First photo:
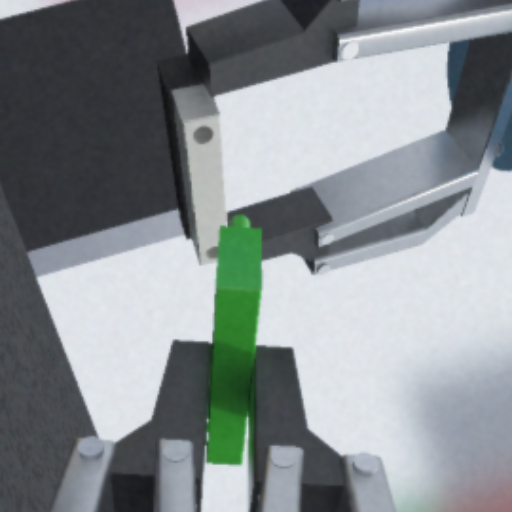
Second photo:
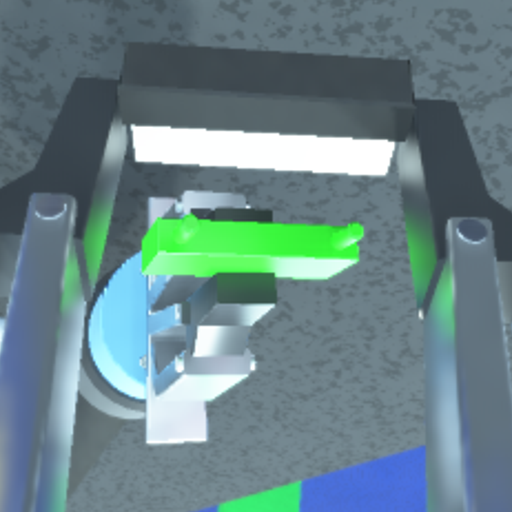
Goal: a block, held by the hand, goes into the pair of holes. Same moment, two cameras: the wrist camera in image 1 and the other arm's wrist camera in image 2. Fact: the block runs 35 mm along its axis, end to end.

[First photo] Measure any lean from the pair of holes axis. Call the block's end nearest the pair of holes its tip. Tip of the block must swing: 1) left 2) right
1
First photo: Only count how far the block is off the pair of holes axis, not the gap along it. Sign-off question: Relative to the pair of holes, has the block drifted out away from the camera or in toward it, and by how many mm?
Out away from the camera, 4.8 mm
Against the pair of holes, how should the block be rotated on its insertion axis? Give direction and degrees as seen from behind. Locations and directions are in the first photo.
Anticlockwise 8°
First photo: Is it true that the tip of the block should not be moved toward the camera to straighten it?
No
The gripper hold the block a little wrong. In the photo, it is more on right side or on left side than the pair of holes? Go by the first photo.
Left side
